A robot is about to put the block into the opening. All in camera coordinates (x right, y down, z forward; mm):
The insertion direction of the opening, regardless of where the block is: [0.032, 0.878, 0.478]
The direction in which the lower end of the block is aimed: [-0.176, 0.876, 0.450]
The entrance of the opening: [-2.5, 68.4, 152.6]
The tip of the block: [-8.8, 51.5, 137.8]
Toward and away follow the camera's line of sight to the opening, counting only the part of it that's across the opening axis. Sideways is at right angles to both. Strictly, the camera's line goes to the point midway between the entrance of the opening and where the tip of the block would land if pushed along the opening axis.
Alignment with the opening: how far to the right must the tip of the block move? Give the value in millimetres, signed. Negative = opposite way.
+6.0
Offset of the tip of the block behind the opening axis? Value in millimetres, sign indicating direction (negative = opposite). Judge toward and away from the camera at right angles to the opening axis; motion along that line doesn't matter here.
-4.3
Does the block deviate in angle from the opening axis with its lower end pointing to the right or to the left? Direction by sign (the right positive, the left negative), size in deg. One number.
-12
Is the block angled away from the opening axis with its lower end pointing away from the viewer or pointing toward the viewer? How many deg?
0°
